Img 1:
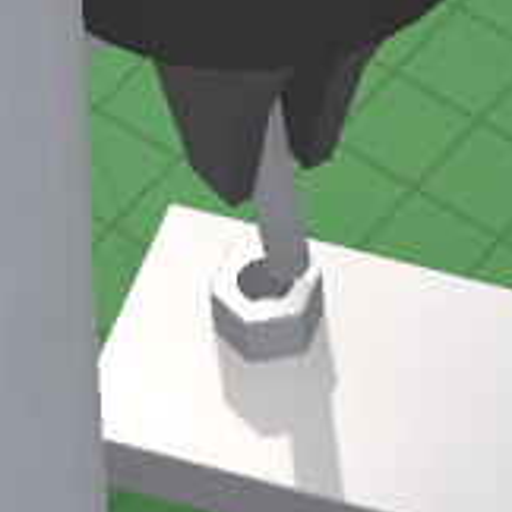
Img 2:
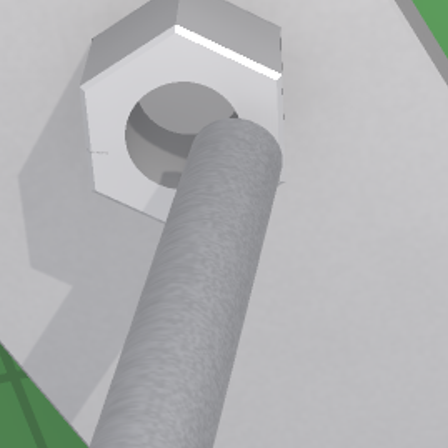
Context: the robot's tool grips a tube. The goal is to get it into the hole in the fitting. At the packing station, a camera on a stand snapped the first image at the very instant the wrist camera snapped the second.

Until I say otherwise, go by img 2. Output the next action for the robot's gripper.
Tilt the tube's back end 8° right and 8° closer to the camera, pivoting on its leading end. Move the tube 4.0 mm left. Then guide it straight in.
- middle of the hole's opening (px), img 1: [265, 280]
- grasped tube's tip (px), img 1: [288, 261]
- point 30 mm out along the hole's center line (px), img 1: [253, 158]
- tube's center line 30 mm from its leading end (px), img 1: [270, 173]
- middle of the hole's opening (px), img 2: [183, 136]
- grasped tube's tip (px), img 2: [236, 158]
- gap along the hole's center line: 2.2 mm
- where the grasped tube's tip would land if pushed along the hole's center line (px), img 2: [236, 145]
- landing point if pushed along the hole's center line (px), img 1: [289, 270]
